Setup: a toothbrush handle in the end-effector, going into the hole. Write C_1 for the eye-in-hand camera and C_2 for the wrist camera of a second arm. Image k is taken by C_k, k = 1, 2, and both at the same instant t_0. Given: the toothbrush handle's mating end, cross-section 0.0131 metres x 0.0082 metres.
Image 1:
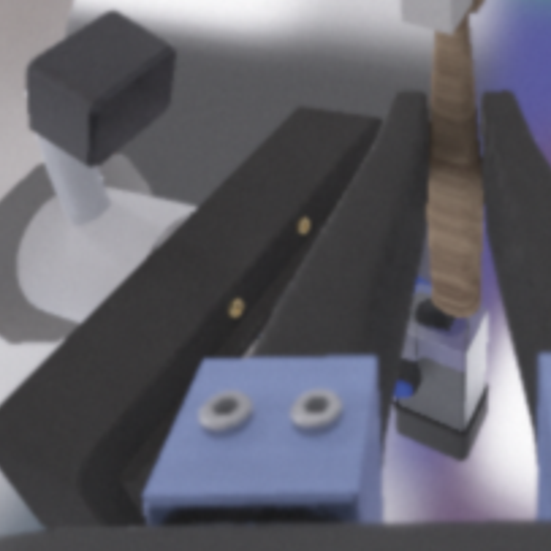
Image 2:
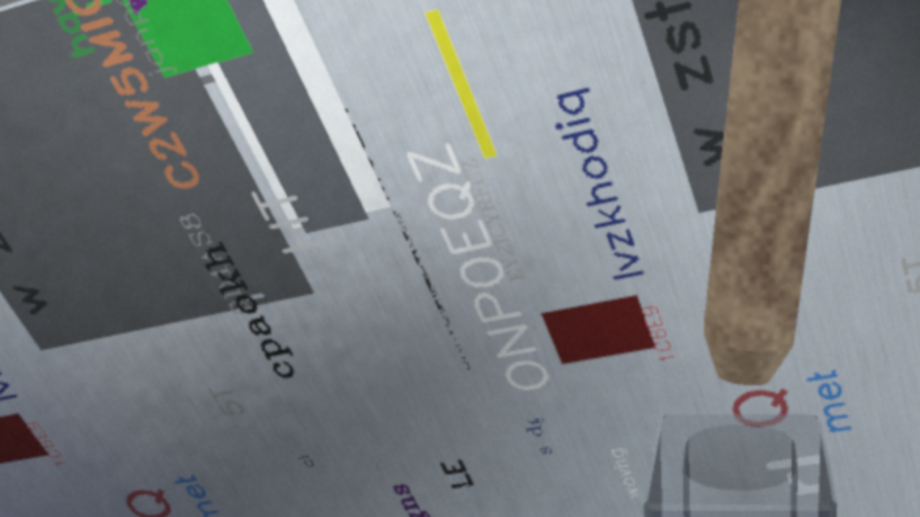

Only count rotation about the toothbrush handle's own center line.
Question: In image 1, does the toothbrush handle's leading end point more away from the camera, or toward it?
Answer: away
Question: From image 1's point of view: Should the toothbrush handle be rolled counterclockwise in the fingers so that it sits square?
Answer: yes
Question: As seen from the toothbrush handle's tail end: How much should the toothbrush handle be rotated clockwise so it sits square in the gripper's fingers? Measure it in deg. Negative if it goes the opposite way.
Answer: -23
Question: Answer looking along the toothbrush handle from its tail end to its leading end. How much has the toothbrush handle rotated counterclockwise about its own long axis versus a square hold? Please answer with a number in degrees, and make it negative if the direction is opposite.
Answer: -23
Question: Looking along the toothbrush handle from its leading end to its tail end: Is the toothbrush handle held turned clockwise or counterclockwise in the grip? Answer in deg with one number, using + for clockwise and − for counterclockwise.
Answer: -23
